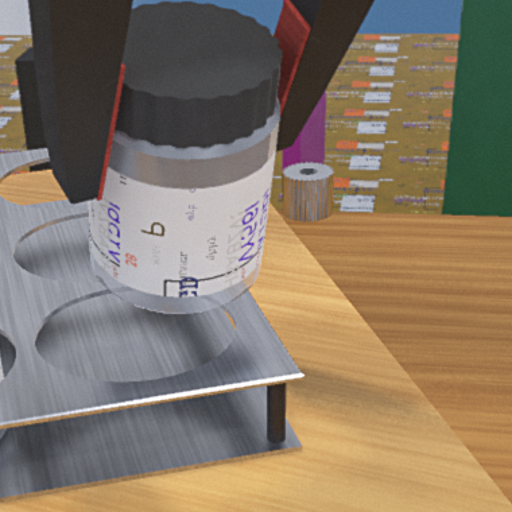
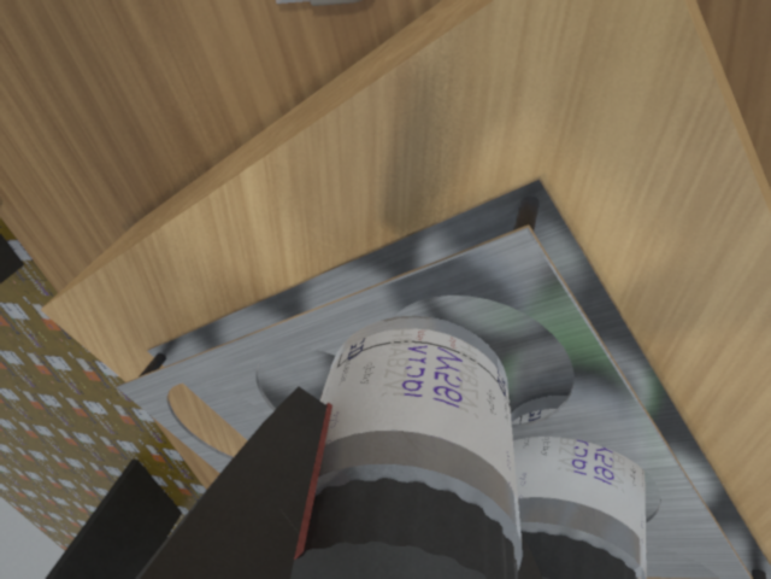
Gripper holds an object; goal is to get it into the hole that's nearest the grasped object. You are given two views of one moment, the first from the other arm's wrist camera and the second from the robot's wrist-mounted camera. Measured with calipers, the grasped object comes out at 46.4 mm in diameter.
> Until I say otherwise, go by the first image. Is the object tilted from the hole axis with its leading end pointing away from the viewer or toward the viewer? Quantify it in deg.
14° away
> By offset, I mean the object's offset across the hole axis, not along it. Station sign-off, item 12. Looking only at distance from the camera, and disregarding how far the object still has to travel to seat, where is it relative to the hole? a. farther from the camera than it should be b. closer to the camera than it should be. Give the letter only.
a
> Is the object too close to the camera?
No.
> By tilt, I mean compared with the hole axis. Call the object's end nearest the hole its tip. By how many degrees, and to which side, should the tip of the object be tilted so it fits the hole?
5° to the right
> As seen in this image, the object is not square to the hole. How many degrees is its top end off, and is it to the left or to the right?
5 degrees, to the right
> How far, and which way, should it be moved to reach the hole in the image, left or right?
12.4 mm left
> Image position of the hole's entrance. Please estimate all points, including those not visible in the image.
(135, 330)
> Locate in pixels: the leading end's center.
(175, 262)
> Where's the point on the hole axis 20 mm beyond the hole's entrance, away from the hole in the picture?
(129, 262)
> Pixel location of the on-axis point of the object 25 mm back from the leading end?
(179, 183)
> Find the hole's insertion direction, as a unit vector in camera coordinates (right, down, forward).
[0.05, 0.80, 0.59]
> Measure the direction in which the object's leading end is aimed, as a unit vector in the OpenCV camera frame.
[-0.04, 0.64, 0.77]
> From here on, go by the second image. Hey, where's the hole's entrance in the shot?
(472, 368)
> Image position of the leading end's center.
(418, 383)
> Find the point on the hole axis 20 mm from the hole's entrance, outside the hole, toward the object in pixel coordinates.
(457, 425)
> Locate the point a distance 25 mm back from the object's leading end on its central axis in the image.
(409, 457)
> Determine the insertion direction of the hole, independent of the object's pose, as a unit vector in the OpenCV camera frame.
[0.31, -0.64, 0.70]
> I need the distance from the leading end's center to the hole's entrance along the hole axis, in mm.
15.9
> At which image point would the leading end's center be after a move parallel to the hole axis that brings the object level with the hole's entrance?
(433, 341)
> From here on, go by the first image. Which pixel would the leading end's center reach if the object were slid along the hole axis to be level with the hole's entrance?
(178, 314)
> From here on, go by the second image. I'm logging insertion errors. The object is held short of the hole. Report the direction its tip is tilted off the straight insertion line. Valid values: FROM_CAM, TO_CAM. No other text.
FROM_CAM
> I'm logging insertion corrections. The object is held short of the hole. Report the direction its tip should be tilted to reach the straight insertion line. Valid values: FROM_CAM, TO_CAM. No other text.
TO_CAM
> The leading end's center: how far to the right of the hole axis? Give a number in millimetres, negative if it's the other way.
-13.1
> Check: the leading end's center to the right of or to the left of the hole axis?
Left
